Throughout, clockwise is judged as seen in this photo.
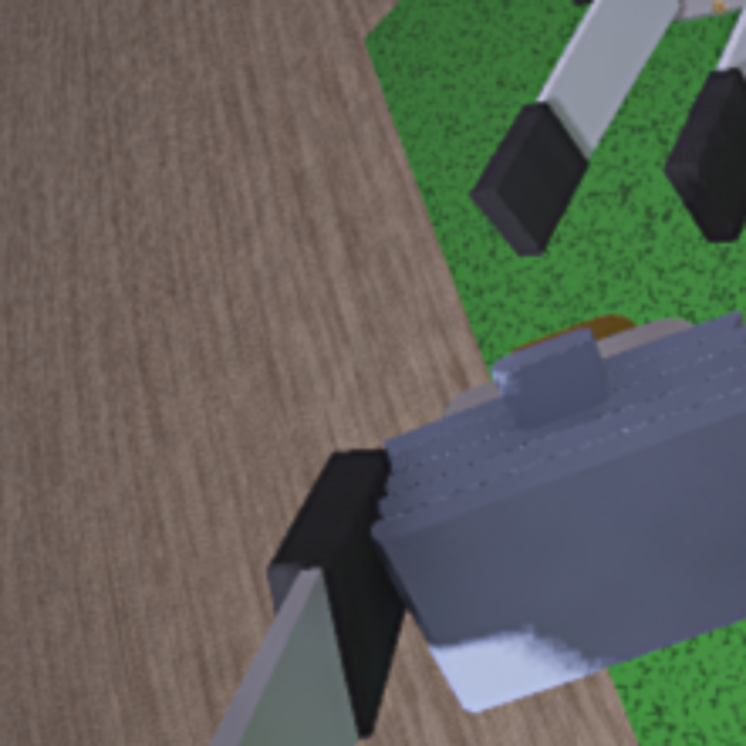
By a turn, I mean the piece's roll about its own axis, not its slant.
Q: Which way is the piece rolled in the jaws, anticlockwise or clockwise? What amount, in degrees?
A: 16° anticlockwise
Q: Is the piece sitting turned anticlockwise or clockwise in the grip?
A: anticlockwise
